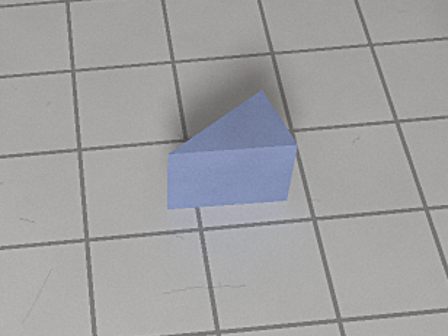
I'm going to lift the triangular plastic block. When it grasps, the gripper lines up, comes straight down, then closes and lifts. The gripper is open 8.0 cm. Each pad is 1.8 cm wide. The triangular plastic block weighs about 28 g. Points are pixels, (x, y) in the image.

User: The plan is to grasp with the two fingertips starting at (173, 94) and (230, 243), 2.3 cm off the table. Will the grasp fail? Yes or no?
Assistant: No
